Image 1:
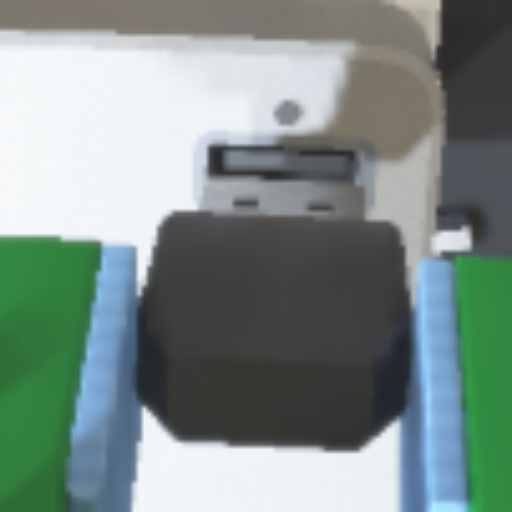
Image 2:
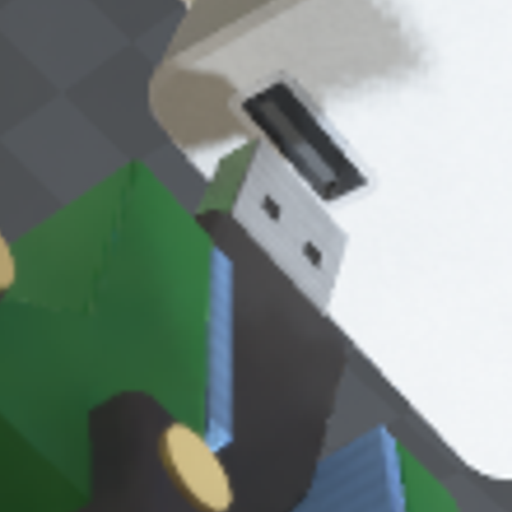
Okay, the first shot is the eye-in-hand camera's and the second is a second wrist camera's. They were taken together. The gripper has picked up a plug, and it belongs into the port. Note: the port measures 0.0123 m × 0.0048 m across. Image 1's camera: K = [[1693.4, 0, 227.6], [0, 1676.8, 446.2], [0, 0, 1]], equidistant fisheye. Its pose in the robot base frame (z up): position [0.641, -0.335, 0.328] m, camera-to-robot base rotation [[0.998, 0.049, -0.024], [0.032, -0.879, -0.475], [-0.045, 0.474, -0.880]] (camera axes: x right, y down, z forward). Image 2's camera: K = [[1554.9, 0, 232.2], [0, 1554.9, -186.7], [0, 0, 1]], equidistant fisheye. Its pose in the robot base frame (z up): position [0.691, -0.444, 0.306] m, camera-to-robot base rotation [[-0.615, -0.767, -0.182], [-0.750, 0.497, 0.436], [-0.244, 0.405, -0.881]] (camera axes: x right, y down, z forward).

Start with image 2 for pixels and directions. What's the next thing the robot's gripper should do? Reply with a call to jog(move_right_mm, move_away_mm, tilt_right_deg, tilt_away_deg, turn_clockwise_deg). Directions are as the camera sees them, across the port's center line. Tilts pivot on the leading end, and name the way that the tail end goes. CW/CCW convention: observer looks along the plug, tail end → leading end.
jog(0.0, 0.0, 0, 0, 0)
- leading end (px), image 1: (283, 207)
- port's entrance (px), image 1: (284, 175)
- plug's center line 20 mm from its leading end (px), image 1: (276, 313)
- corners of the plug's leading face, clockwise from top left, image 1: (203, 175), (365, 183), (361, 239), (202, 231)
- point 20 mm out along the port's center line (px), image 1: (280, 270)
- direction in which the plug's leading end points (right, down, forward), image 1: [0.05, -0.47, 0.88]
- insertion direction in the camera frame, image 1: [0.04, -0.47, 0.88]
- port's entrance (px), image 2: (304, 143)
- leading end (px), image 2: (285, 197)
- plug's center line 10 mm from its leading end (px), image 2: (257, 277)
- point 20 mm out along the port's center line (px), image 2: (249, 297)
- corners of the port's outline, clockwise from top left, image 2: (238, 103), (282, 79), (369, 183), (325, 204)
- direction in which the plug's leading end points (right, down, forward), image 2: [0.24, -0.41, 0.88]
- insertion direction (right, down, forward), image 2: [0.24, -0.40, 0.88]
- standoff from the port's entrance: 7.5 mm
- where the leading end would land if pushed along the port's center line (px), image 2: (304, 143)
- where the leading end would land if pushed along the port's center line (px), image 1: (284, 175)
